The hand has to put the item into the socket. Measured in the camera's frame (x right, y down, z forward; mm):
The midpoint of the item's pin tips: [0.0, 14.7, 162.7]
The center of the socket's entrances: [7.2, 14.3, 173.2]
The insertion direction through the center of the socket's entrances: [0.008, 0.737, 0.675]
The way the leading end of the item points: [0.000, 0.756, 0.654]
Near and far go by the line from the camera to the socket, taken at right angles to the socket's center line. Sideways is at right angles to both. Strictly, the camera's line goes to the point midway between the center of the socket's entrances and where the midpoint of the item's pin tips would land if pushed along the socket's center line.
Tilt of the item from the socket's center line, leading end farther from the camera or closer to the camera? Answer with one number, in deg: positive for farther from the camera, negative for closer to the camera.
-2
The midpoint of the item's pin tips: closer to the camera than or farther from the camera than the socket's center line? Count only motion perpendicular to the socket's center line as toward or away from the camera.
Closer
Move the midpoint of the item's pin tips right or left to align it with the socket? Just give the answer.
Right
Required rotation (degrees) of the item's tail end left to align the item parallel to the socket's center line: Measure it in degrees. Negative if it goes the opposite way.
0
